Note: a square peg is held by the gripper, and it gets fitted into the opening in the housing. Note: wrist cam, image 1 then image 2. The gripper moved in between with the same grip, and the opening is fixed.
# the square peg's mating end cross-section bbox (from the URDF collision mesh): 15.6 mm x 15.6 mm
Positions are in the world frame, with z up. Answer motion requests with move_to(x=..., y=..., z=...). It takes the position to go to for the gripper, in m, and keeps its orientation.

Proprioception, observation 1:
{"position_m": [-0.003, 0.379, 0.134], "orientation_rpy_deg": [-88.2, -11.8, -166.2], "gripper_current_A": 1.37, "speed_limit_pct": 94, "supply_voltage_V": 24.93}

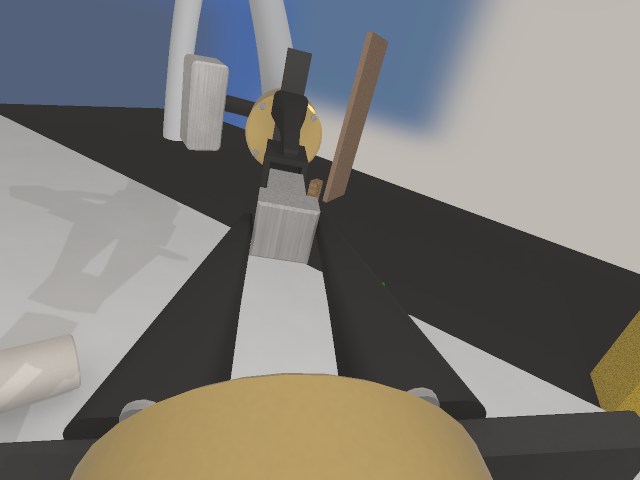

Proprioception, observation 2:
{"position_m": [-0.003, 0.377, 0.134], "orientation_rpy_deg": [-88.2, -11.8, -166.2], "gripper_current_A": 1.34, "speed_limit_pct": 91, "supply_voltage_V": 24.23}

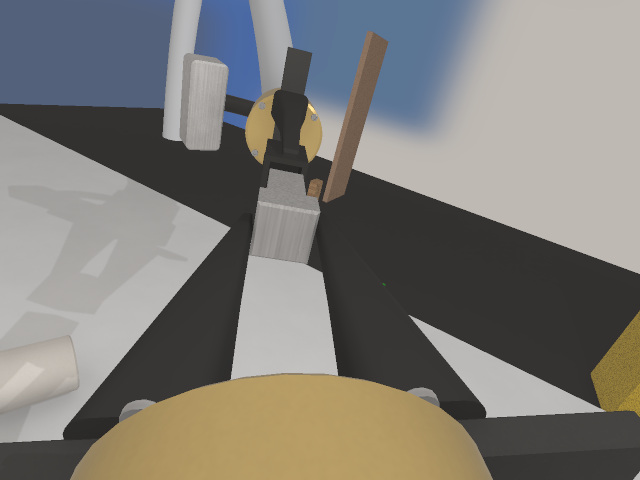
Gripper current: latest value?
1.34 A
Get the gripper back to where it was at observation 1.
move_to(x=-0.003, y=0.379, z=0.134)
